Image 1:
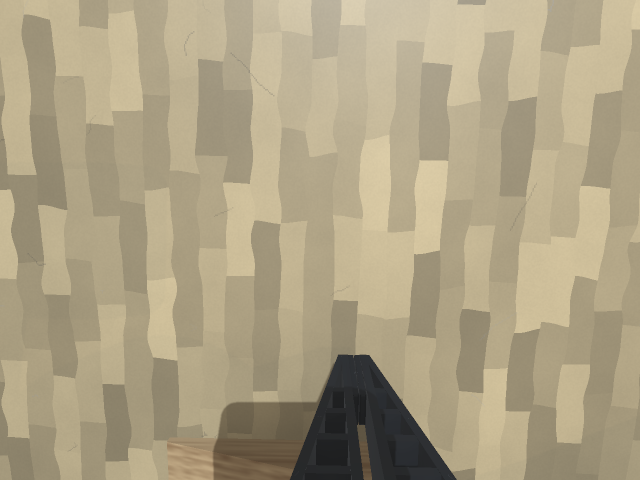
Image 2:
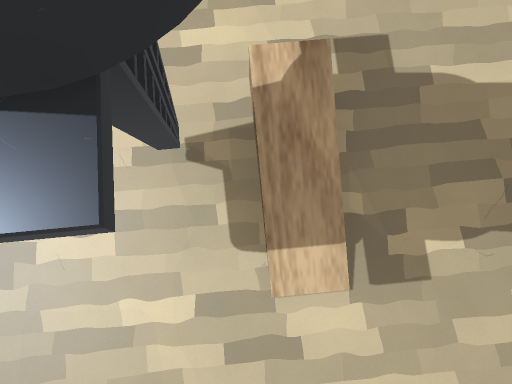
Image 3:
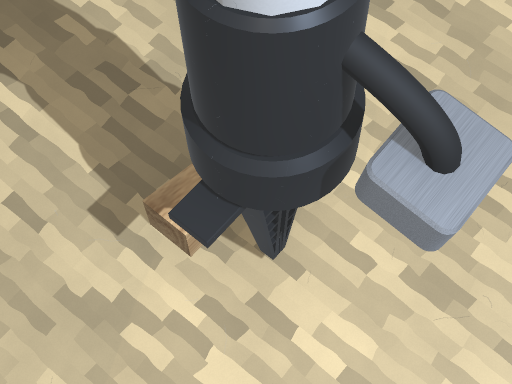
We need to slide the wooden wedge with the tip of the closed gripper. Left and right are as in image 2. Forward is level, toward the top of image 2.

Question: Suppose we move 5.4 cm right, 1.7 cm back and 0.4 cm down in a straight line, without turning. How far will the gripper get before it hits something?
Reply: About 3.7 cm
